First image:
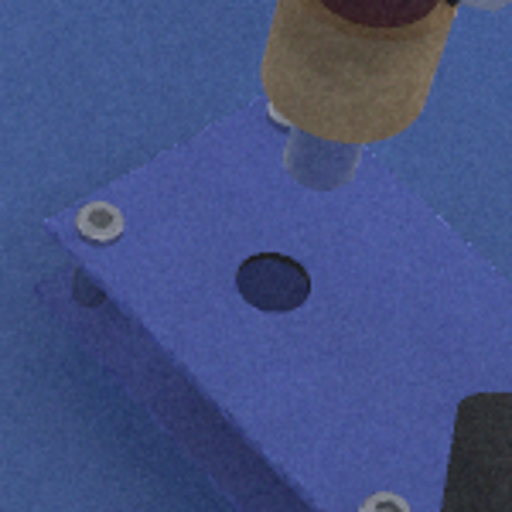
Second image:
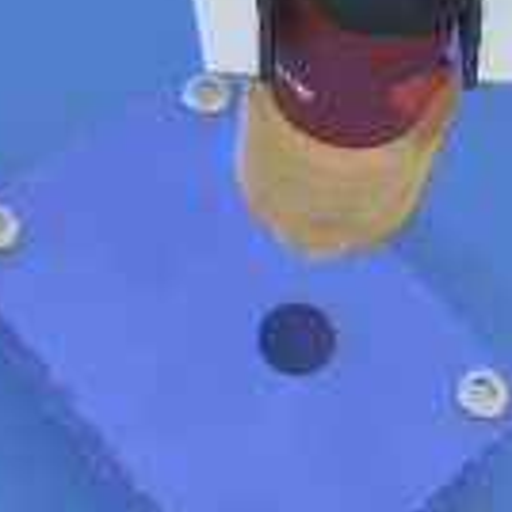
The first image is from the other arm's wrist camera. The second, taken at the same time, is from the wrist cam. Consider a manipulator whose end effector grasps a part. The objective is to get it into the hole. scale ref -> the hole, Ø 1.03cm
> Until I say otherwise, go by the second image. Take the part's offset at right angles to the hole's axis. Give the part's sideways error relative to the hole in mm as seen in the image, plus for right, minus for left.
-1 mm
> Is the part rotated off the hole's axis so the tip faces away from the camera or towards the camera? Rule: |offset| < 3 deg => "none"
none
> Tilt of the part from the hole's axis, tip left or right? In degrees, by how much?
0 deg
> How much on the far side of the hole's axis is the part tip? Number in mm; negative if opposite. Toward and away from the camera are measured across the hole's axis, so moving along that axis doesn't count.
2
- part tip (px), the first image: (319, 163)
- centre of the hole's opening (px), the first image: (273, 282)
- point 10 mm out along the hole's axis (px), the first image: (286, 236)
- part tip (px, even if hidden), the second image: (313, 226)
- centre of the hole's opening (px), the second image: (296, 338)
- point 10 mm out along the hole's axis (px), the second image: (304, 308)
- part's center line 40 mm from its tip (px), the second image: (362, 28)
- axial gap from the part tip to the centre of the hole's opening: 28 mm
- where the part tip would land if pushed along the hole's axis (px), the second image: (290, 321)
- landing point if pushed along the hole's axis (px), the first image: (280, 297)
